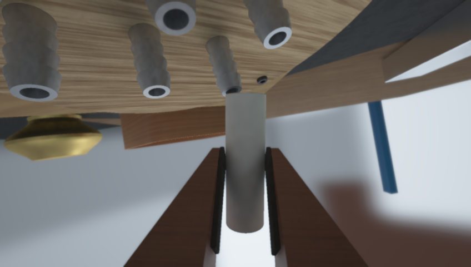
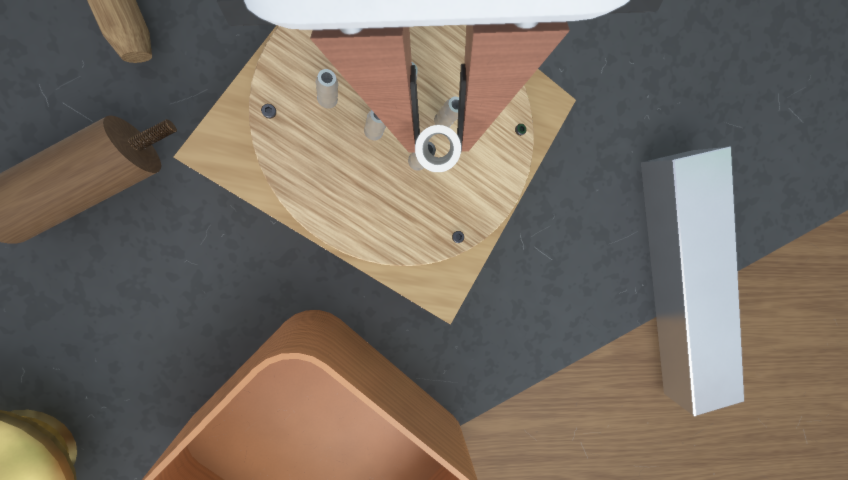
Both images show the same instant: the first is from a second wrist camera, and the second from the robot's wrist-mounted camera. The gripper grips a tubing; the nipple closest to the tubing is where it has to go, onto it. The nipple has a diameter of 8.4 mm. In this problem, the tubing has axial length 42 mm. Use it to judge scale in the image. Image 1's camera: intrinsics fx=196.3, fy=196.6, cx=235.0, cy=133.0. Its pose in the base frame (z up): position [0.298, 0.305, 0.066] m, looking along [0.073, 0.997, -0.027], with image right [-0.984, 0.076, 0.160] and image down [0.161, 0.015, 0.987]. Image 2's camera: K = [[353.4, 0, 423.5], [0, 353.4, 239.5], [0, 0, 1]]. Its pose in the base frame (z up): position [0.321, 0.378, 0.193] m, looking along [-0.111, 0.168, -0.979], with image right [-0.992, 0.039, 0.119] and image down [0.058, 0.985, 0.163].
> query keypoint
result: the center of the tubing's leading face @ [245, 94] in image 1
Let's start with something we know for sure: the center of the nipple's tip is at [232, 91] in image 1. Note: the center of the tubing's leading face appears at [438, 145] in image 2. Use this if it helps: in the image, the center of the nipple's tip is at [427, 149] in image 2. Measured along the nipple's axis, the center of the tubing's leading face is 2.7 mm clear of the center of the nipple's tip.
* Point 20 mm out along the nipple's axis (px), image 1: [250, 151]
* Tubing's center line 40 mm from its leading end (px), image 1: [244, 217]
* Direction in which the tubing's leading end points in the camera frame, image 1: [0.00, -1.00, -0.10]
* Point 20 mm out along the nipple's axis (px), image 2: [443, 132]
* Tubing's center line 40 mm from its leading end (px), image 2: [438, 148]
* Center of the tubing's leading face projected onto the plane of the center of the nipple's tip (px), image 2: [436, 147]
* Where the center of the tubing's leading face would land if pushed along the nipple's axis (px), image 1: [243, 86]

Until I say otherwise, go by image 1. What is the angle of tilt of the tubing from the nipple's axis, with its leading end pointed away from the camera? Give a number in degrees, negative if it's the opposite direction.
-18

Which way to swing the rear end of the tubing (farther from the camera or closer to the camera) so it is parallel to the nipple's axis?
Closer

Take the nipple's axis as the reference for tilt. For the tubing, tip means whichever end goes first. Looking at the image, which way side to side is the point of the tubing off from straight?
Right

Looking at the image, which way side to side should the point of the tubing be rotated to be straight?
Left

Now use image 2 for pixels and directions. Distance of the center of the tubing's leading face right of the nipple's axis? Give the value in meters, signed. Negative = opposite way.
0.0037

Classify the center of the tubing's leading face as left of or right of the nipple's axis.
Right
